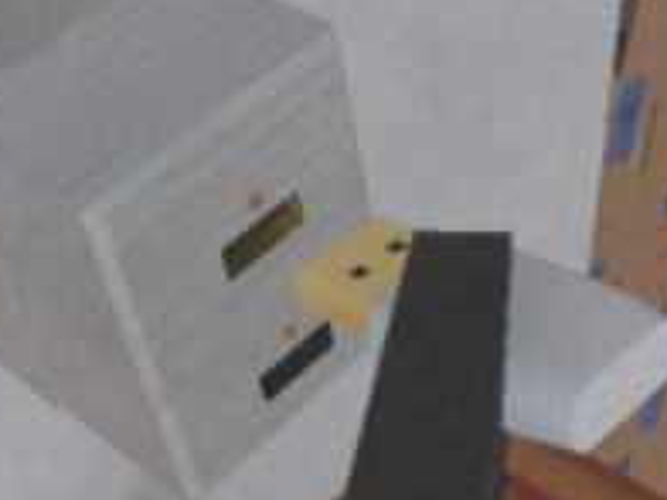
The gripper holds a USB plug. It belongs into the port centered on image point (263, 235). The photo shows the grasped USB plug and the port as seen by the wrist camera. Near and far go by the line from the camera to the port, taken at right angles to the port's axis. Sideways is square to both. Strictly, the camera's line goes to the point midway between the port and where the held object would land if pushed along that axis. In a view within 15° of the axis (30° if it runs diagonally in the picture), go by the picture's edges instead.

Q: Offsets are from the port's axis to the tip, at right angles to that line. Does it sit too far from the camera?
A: No.

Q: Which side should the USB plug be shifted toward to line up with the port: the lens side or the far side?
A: the far side

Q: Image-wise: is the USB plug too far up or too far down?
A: Too far up

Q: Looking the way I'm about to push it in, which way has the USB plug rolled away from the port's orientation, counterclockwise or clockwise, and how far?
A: Clockwise, 8°.

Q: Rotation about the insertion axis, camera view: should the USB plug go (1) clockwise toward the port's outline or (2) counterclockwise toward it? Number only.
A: 2

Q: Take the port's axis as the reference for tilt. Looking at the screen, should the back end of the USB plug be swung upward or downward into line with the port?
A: downward

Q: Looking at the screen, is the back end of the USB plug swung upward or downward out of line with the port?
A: upward

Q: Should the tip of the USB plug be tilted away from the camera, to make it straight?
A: No

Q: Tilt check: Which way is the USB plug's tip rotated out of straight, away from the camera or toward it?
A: The tip is rotated 5° away from the camera.

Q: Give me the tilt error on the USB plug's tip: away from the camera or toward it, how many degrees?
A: Away from the camera, 5°
